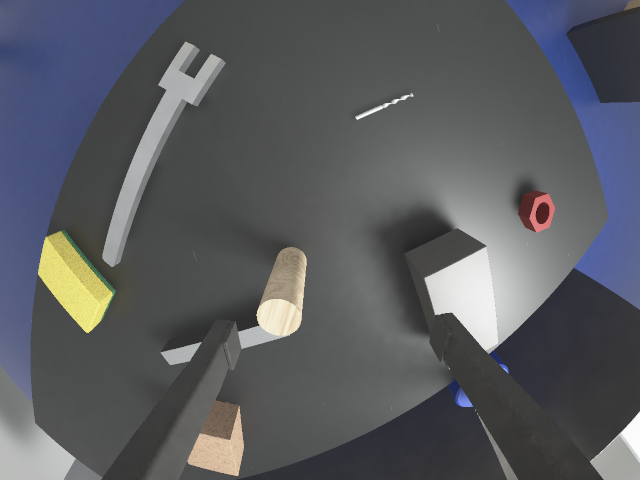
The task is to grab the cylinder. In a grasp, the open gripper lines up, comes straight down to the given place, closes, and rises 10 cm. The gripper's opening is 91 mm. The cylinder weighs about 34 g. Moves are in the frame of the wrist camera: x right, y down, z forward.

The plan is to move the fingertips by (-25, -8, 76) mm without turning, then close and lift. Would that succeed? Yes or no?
Yes

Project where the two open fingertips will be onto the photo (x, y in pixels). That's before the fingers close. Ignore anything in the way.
(235, 287) and (358, 286)

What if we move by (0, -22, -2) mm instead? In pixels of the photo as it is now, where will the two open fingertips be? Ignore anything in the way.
(234, 290) and (436, 284)

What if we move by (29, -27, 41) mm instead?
(304, 269) and (449, 264)

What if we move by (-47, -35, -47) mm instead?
(79, 264) and (343, 267)

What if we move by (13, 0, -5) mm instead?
(263, 340) and (458, 328)

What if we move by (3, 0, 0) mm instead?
(244, 335) and (436, 328)

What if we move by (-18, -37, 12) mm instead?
(209, 253) and (393, 250)

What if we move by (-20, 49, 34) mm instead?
(230, 385) and (372, 386)

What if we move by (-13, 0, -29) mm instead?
(185, 356) and (428, 355)
